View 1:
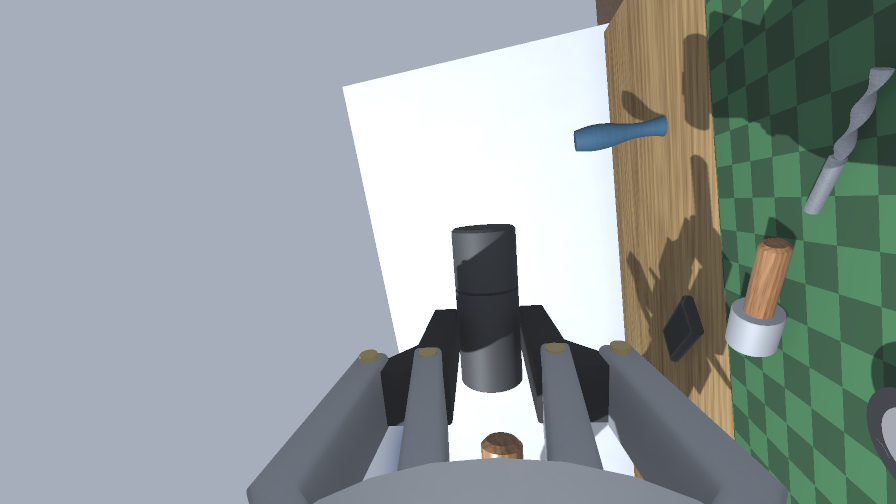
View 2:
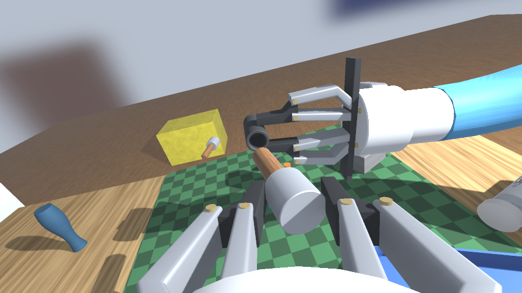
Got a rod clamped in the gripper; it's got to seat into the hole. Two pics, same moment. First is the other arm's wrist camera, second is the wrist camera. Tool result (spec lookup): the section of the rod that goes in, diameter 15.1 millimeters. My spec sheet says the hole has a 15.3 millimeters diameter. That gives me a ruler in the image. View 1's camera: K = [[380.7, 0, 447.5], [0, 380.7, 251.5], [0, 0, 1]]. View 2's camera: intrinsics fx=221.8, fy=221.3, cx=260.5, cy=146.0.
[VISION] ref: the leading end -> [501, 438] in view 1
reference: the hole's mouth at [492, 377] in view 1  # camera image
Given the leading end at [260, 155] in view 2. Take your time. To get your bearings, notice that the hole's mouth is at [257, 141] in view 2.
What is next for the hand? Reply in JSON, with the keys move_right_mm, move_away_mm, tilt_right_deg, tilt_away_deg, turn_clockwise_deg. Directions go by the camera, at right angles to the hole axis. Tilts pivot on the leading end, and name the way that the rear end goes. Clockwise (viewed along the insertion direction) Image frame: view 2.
{"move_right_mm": 0.5, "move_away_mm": -2.0, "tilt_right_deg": -10, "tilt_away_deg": 0, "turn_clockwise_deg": 0}
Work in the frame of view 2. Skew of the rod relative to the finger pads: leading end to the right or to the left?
left
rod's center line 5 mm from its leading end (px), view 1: [502, 452]
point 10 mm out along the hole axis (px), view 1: [493, 404]
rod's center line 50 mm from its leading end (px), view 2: [284, 187]
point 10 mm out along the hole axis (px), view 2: [258, 146]
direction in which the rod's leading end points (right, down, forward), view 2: [-0.29, -0.35, 0.89]
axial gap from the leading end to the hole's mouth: 23.8 mm
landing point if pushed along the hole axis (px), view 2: [257, 143]
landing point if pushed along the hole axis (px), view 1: [497, 377]
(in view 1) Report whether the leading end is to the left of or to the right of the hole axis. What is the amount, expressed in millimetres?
right, 2.0 mm
